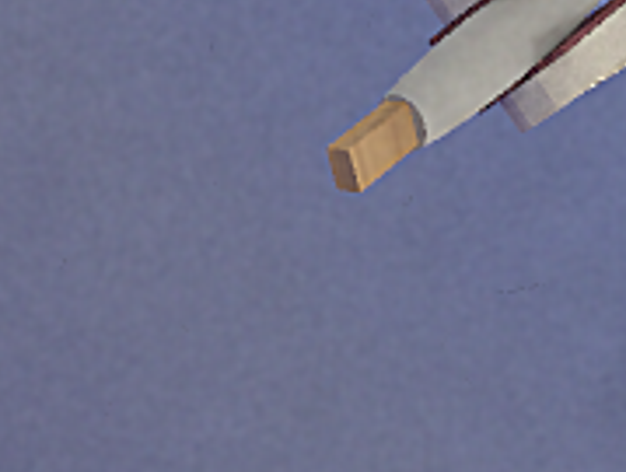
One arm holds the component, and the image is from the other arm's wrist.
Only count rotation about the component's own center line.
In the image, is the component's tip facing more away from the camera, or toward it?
toward
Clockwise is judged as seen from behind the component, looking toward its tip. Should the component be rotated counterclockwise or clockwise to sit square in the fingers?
clockwise
